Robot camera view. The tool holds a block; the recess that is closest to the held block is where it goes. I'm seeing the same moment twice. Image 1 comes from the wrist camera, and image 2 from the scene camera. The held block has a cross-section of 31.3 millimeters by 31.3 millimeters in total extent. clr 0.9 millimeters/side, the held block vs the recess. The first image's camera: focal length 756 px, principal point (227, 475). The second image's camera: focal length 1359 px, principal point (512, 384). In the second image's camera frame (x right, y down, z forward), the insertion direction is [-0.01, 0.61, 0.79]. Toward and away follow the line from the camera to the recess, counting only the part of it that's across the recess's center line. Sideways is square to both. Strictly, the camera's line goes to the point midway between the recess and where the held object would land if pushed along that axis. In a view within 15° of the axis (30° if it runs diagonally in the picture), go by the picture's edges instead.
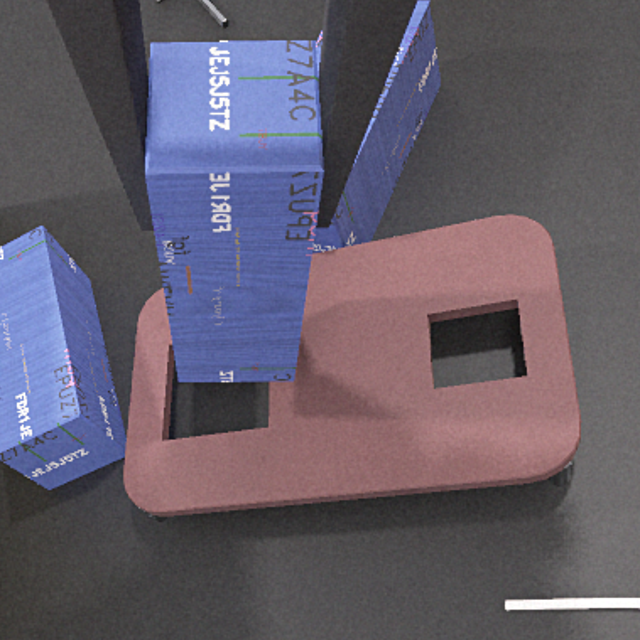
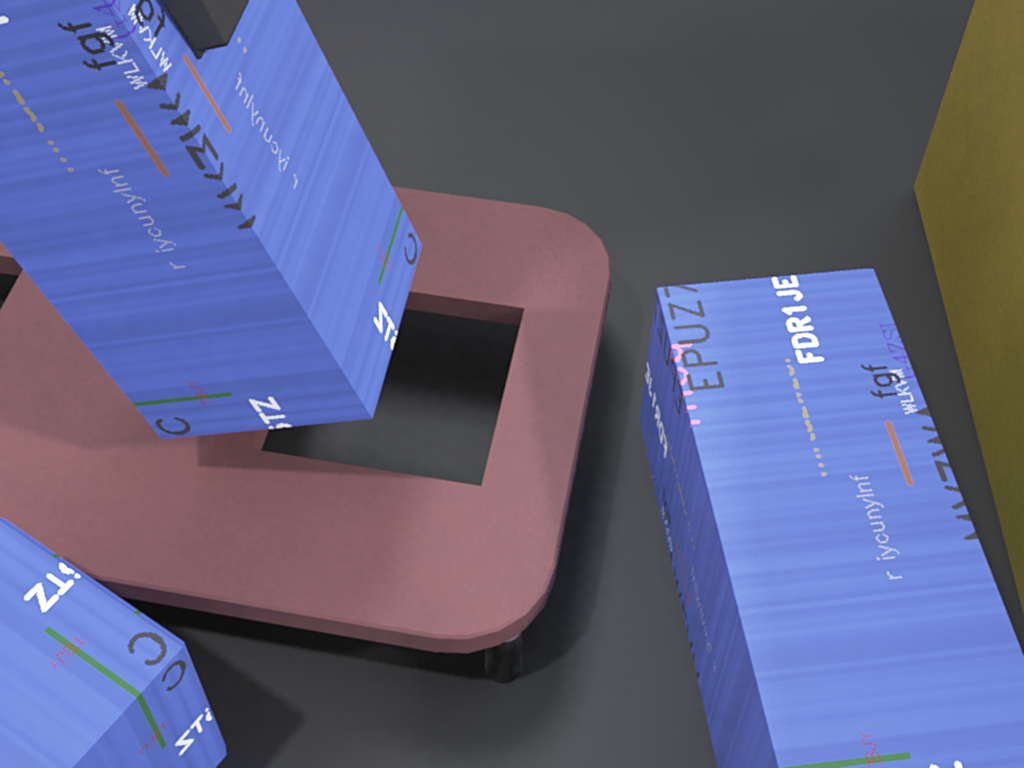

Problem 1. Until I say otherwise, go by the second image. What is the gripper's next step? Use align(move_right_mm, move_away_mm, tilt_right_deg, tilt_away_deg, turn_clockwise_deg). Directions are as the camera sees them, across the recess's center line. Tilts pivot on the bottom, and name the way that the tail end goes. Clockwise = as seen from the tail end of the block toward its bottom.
align(12.7, 2.7, 18, -9, 2)
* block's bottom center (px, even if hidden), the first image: (235, 333)
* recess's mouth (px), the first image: (216, 383)
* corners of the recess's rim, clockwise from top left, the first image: (168, 344), (270, 326), (268, 427), (161, 441)
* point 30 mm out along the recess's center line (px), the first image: (174, 330)
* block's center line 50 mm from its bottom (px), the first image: (234, 212)
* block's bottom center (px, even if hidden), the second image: (297, 343)
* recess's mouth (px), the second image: (393, 375)
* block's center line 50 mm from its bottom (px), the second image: (102, 44)
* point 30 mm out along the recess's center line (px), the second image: (378, 232)
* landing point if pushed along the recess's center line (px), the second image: (308, 402)
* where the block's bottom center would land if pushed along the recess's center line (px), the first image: (251, 357)
